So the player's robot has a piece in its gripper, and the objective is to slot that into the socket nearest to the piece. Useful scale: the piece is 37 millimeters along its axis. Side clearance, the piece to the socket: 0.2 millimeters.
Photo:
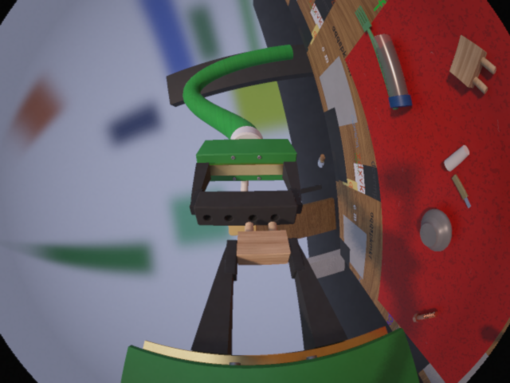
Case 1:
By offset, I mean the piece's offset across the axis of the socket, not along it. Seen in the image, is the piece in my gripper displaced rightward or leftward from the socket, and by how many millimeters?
Leftward, 3 mm
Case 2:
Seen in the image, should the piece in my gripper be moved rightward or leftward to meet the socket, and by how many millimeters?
Rightward, 3 mm
